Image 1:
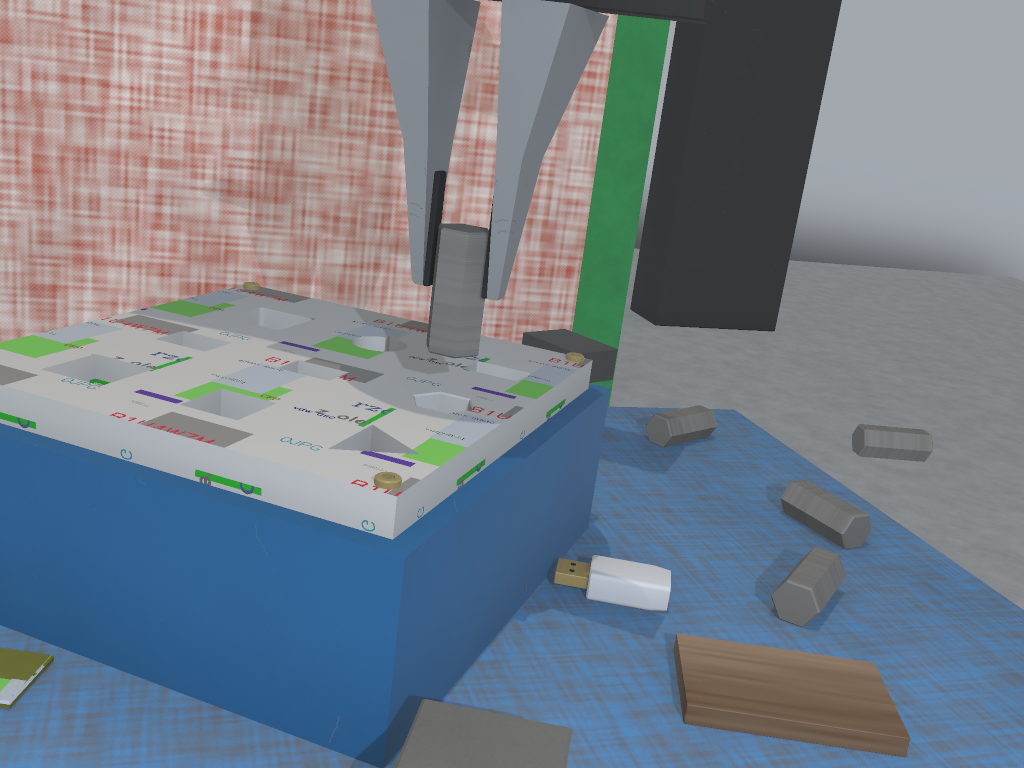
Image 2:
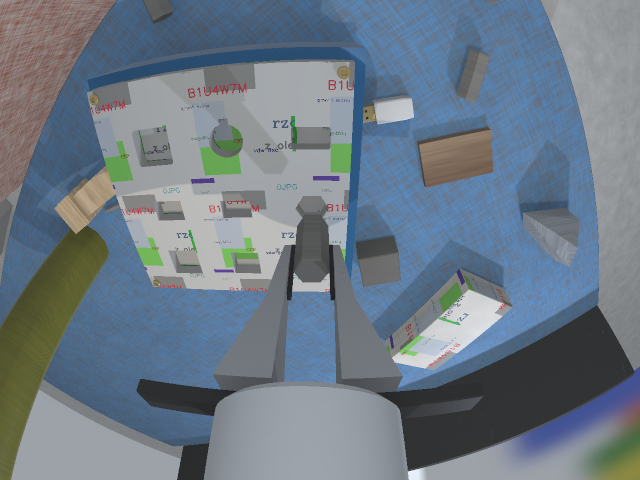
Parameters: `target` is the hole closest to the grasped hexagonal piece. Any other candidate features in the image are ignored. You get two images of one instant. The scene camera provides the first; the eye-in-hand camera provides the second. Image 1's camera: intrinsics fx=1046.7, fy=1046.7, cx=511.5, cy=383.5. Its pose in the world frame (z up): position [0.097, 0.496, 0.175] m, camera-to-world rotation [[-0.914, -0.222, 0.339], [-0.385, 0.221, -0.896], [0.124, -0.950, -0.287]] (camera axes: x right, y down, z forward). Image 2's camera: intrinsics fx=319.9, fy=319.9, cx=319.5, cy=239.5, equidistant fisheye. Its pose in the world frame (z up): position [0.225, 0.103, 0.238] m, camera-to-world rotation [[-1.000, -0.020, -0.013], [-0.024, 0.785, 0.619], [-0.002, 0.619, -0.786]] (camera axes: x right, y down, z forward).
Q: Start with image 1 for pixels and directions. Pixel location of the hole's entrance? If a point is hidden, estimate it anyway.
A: [443, 402]
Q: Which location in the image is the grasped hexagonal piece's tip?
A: [451, 350]
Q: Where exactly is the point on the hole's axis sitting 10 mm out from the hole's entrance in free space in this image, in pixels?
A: [446, 372]
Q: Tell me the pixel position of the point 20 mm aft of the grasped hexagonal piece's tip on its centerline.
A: [458, 288]
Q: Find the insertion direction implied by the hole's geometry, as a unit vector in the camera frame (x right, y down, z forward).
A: [-0.12, 0.95, 0.29]
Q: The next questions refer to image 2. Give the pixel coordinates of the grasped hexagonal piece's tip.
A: [312, 225]
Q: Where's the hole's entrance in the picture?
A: [311, 208]
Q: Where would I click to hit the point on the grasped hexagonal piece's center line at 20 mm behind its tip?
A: [312, 247]
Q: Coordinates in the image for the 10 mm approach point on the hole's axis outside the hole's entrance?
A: [311, 217]
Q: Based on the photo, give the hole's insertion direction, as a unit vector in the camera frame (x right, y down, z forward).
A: [0.00, -0.62, 0.79]
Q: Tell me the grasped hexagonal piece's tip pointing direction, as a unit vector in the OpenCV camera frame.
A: [0.00, -0.62, 0.79]
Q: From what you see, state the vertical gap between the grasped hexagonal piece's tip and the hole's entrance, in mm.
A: 17.2
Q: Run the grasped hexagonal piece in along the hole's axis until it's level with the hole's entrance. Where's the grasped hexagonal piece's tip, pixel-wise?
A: [313, 209]
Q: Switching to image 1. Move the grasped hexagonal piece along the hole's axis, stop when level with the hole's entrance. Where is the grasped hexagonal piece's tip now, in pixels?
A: [446, 403]
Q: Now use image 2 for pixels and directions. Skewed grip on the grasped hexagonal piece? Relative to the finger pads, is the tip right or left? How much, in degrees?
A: 0.0°
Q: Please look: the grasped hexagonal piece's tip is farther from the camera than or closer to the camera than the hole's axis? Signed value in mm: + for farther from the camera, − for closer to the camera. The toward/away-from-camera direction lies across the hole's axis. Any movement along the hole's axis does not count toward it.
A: 0.2
